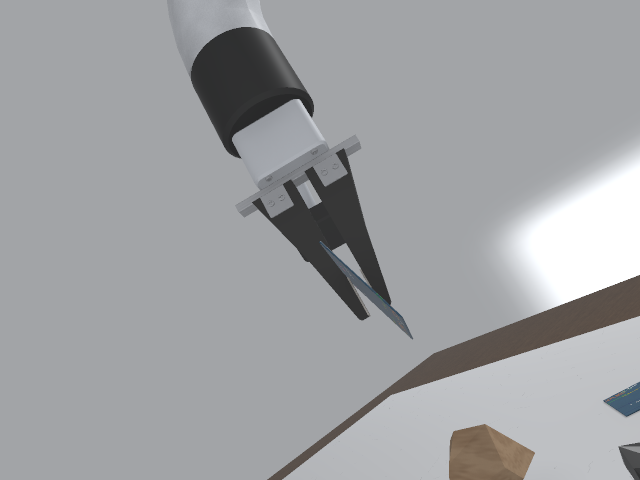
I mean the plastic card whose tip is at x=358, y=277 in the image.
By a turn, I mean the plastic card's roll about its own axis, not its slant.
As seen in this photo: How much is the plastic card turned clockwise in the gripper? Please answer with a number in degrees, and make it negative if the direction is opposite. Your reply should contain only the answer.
-17
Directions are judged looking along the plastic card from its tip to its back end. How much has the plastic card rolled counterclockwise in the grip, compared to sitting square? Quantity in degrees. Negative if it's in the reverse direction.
17
